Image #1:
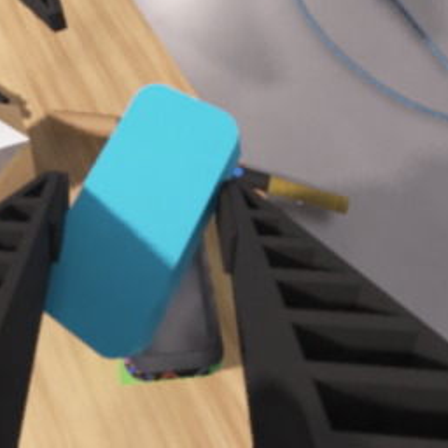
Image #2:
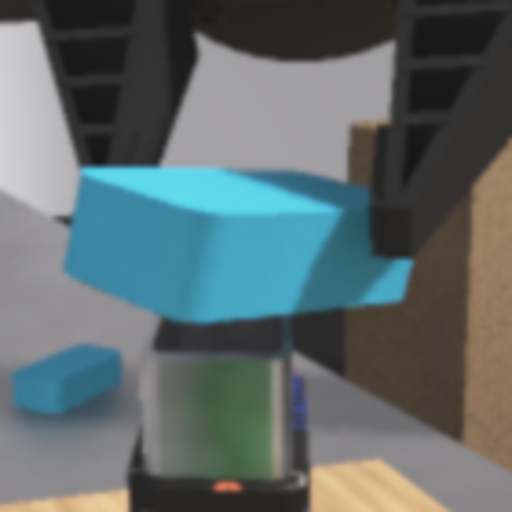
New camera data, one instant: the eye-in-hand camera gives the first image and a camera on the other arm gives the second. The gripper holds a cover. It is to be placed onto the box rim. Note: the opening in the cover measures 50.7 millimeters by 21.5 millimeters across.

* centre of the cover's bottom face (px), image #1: [149, 217]
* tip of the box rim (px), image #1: [163, 247]
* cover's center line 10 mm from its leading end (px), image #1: [140, 209]
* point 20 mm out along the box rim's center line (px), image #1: [167, 231]
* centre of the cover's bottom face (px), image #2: [238, 285]
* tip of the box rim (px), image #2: [221, 312]
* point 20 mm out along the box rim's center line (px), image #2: [219, 184]
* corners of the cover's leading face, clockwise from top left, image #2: [45, 268], [280, 254], [416, 300], [182, 326]
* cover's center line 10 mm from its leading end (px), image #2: [253, 219]
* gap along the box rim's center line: 5.8 mm
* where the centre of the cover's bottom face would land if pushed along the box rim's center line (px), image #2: [238, 322]
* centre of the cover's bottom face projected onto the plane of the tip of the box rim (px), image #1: [149, 222]
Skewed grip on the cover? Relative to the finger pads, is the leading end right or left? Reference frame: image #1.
right
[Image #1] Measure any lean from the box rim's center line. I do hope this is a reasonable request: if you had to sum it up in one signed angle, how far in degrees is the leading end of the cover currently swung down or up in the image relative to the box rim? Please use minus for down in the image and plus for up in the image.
+2°
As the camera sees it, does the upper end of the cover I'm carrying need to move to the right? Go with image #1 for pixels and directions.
Yes
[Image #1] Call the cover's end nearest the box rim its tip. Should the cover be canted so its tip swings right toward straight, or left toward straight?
Left
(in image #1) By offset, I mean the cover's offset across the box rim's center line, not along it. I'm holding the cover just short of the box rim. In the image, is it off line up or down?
up
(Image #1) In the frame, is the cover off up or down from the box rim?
up
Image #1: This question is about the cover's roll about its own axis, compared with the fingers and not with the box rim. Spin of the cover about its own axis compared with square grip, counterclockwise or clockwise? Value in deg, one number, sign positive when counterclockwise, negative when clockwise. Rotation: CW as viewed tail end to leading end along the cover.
-28
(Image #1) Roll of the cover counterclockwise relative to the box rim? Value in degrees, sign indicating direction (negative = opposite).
-37
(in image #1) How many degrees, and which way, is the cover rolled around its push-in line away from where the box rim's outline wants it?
37° clockwise.
